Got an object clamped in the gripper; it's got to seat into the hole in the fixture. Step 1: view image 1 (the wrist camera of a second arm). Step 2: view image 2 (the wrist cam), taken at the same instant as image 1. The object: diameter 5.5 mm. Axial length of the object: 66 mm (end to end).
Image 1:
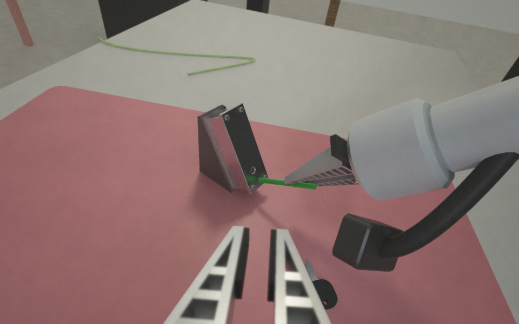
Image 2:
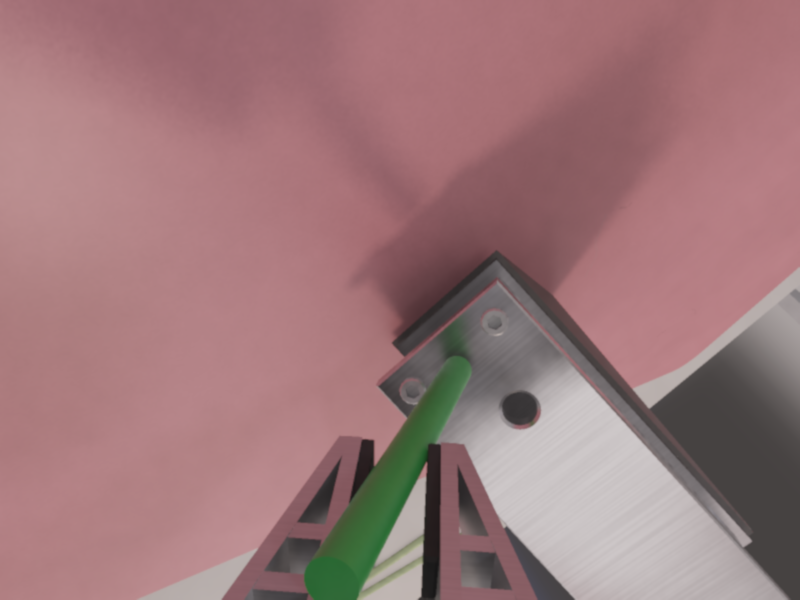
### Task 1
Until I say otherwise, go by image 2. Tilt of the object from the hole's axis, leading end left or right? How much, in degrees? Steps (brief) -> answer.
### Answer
Leading end at (457, 369)
50 mm back along its center line: (382, 496)
If it were straight, that would be at (433, 502)
The difference has a component of 51.9 px left
At about 8.51 px/mm, that's 51.9 / 8.51 = 6.1 mm
Its tail end leans asin(6.1 / 50) = 7° that way, so its leading end points right
So: right, 7°

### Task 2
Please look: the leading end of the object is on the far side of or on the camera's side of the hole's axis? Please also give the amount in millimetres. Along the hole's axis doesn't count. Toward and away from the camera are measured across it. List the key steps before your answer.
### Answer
Image 2: leading end at (457, 369), hole at (519, 410)
Image 1: leading end at (259, 180), hole at (252, 170)
Let g be the gap along the axis, d the offset away from image 2's camera, and s the offset to the right in image 2
s ≈ -12.1 mm
In image 2 it looks -8.6 mm out along the axis: 0.36 g + 0.92 d + 0.12 s = -8.6
In image 1 it looks 8.3 mm out along the axis: 0.71 g + 0.13 d - 0.69 s = 8.3
Solving: g = 1.5 mm, d = -8.3 mm
So: camera's side, 8.3 mm

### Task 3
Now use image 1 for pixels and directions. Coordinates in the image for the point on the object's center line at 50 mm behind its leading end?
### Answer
(300, 184)

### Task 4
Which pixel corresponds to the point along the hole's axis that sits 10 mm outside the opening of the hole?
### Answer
(259, 170)

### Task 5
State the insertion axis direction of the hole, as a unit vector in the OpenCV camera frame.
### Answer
[-0.73, -0.03, 0.69]

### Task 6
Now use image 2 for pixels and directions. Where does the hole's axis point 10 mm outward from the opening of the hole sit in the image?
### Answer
(522, 430)

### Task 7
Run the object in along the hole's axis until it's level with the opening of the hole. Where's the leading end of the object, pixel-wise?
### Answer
(457, 367)

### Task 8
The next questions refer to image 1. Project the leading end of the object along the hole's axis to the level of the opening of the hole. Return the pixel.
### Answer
(258, 179)
